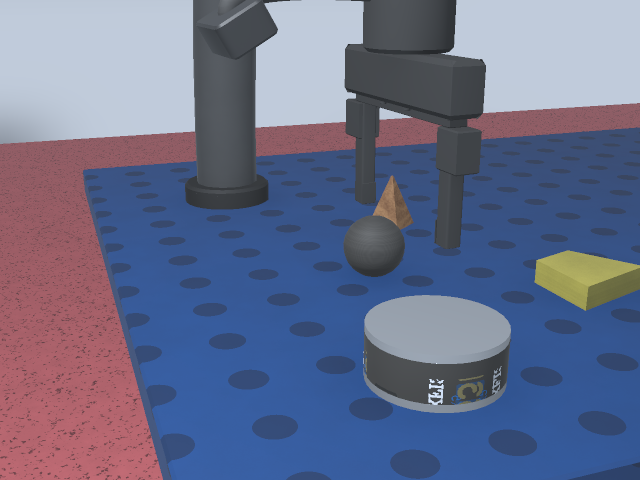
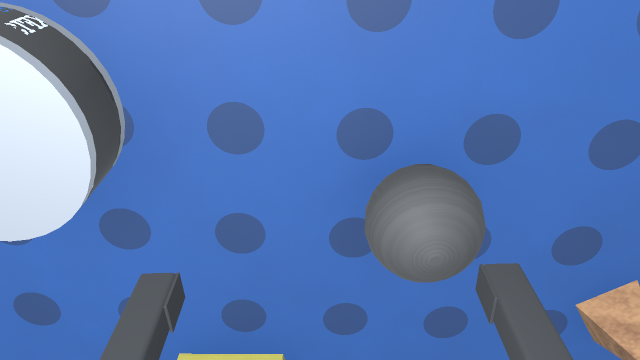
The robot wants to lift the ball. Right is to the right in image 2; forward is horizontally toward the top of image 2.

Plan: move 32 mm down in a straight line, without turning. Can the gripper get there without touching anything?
No
